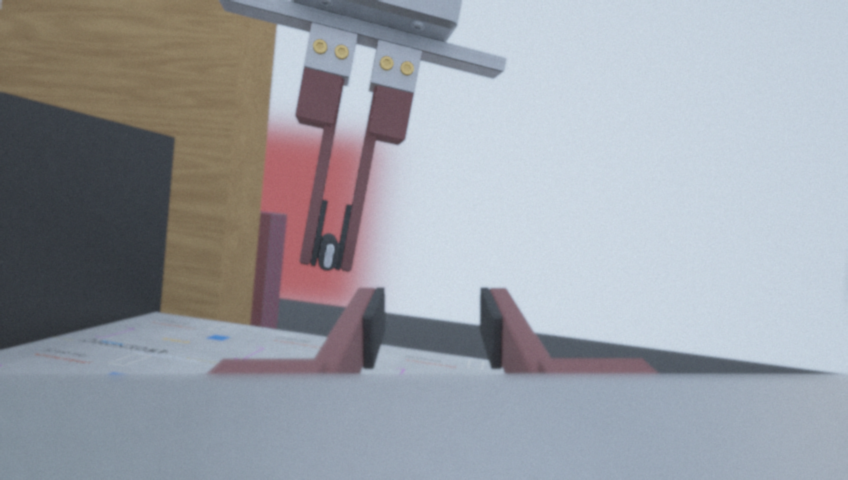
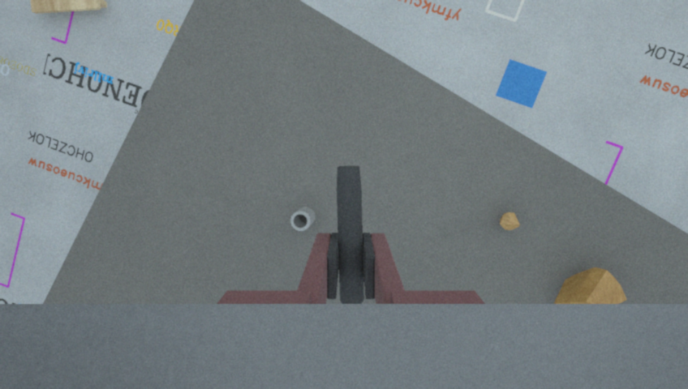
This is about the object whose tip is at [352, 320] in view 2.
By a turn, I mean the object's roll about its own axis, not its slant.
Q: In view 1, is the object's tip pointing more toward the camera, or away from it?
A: toward
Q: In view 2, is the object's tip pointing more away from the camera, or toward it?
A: away
